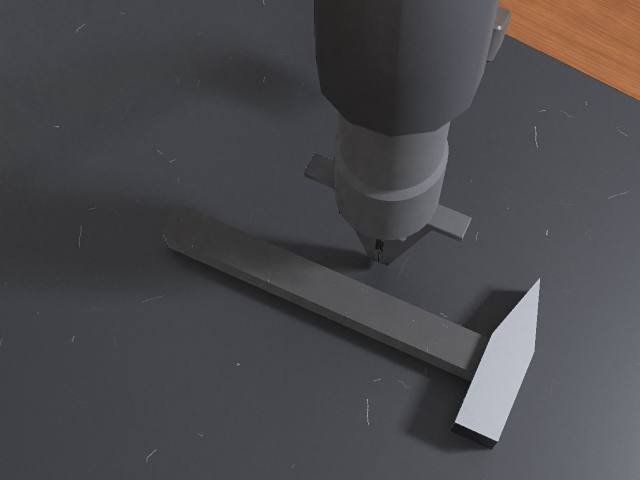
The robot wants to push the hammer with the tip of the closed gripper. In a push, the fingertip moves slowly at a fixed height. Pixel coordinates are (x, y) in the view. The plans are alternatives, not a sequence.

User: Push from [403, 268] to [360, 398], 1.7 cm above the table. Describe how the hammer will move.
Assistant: It slides, and turns counterclockwise by about 50° (seen from above).

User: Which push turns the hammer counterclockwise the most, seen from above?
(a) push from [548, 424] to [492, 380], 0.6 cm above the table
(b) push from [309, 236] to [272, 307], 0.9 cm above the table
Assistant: (b)

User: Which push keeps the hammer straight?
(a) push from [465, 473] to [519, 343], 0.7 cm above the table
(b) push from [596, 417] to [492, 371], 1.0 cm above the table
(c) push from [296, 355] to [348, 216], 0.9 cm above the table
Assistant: (b)

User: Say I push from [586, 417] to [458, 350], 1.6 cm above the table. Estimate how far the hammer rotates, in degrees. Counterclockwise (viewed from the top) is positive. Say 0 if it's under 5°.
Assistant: 0

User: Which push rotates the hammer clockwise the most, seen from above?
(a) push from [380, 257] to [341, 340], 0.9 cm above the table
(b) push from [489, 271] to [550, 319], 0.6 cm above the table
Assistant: (b)

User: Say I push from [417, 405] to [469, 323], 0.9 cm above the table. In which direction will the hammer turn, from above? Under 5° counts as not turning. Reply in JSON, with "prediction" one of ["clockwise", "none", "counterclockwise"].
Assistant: {"prediction": "clockwise"}

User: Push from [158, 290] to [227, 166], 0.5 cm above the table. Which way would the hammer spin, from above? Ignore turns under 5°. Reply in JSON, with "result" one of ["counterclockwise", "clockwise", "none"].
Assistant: {"result": "clockwise"}

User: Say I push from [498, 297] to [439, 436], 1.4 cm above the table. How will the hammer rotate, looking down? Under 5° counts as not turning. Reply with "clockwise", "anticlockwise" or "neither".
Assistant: anticlockwise

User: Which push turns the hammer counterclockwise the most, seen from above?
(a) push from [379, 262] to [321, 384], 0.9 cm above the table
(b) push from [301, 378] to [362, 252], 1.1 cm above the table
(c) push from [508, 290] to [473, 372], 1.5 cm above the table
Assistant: (a)
